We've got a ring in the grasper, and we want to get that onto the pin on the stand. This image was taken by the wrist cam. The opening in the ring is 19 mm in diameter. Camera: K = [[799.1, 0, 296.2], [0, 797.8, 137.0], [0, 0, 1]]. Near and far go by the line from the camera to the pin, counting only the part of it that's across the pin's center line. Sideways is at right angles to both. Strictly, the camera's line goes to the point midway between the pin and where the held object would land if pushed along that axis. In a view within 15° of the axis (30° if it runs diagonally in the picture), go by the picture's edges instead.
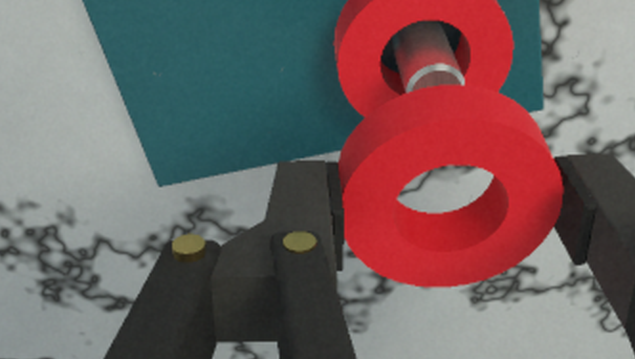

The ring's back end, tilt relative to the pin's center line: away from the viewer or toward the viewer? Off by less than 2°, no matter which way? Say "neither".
neither
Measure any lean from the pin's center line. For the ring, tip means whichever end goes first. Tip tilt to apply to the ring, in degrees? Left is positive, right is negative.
+2°
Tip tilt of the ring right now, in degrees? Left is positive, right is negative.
-2°
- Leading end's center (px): (440, 172)
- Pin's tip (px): (436, 92)
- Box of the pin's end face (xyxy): [411, 70, 461, 113]
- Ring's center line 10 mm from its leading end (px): (450, 209)
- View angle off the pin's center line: 34°
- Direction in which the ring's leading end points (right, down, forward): [-0.02, -0.59, 0.81]
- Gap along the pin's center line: 21.8 mm
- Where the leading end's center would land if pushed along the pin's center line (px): (419, 105)
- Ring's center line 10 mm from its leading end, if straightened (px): (452, 208)
